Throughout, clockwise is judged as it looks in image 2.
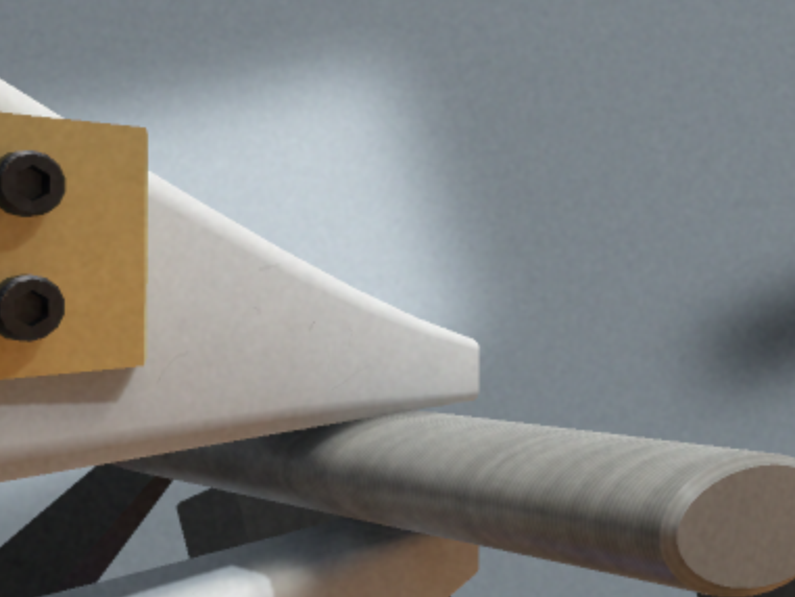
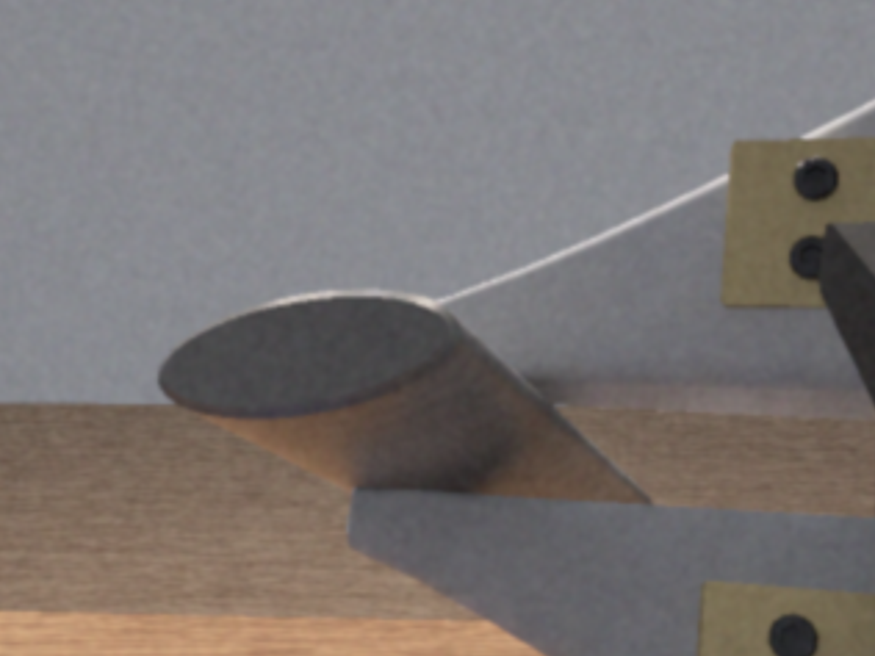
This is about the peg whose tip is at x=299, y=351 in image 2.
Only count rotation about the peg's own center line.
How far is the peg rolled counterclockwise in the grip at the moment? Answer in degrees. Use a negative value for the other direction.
+10

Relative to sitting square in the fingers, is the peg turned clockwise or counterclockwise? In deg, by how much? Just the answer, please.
10 degrees counterclockwise

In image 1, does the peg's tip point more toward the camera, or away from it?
Away
